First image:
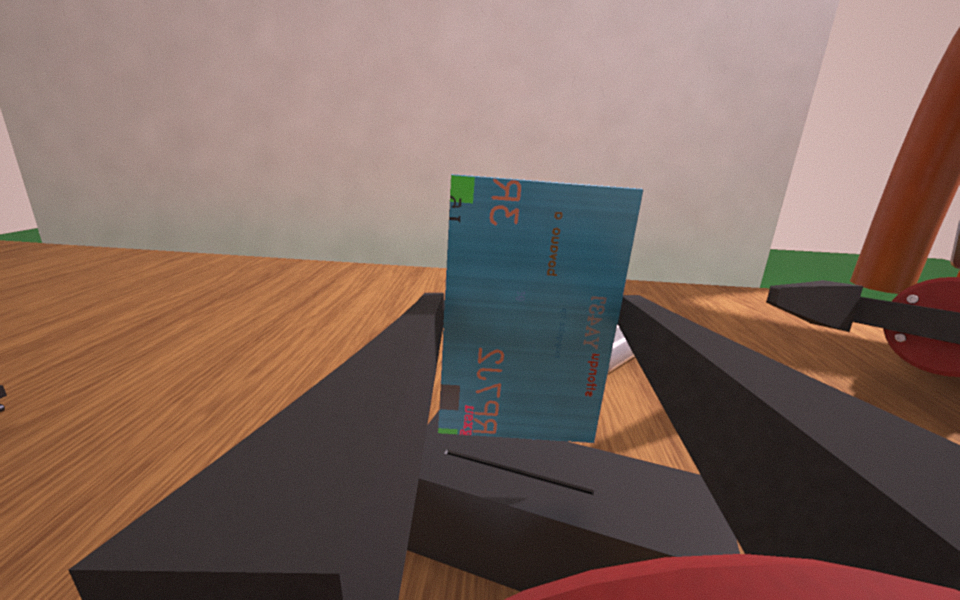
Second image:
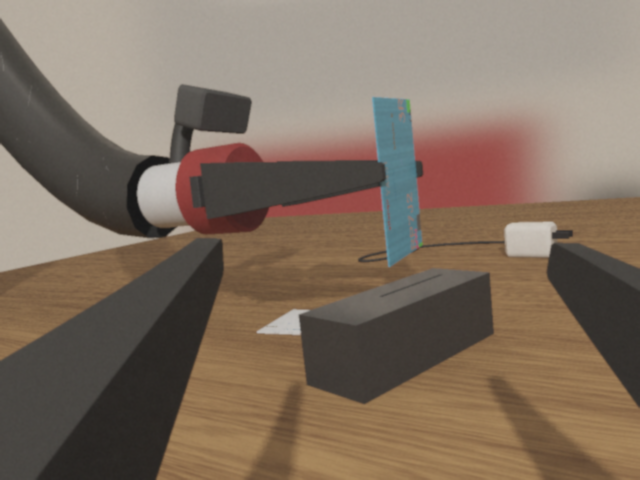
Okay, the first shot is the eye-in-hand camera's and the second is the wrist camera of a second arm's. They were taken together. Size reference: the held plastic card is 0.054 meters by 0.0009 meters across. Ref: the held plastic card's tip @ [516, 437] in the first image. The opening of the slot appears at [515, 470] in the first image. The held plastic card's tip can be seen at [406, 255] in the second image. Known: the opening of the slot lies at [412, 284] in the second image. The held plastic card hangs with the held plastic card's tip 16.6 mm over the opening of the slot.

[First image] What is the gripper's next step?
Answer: Roll the held plastic card 19 degrees clockwise, as seen from its tail end. Shift the held plastic card 0.0008 m right and 0.0026 m away from the camera. Then slide it straight in.
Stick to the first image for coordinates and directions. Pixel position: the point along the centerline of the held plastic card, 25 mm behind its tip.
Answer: [524, 373]
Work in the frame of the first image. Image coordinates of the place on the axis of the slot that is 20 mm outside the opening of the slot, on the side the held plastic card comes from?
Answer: [519, 425]
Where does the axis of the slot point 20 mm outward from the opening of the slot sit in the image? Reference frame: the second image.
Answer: [409, 249]
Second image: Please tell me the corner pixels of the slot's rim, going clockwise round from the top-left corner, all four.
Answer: [381, 295], [439, 274], [441, 275], [383, 296]
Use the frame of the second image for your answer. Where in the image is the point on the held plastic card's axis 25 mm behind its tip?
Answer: [402, 211]
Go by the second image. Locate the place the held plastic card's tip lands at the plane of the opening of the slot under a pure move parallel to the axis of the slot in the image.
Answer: [409, 284]
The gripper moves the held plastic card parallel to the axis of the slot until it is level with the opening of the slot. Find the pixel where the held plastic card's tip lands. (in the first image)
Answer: [513, 475]
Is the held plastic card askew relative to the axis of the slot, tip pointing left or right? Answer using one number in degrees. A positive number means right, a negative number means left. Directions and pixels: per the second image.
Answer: 0
